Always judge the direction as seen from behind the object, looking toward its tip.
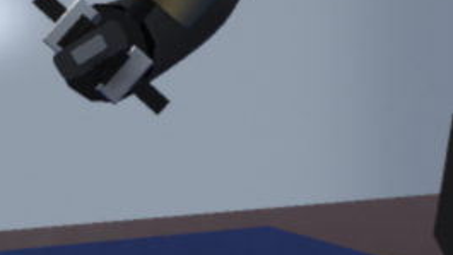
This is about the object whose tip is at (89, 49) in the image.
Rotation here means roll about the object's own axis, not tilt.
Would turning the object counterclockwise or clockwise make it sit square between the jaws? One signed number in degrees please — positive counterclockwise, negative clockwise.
-17
